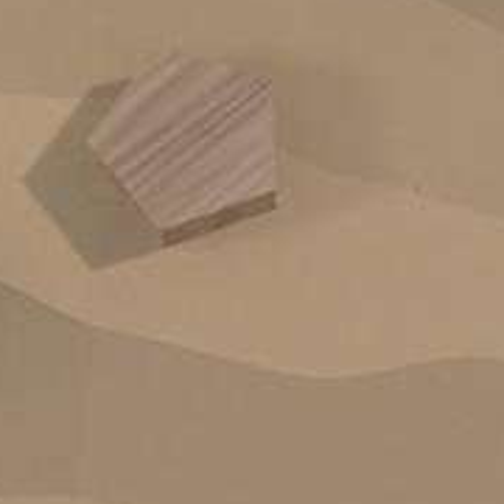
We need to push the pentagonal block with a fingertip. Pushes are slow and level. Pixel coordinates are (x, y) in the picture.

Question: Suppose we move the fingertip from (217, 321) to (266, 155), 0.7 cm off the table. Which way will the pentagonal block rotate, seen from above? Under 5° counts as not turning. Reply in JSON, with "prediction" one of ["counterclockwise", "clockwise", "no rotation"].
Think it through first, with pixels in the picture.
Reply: In the picture, it goes mostly up.
The center of mass is at (191, 146).
The push's line passes right of the center of mass.
Pushing up, right of the center of mass, turns it counterclockwise.
Answer: {"prediction": "counterclockwise"}
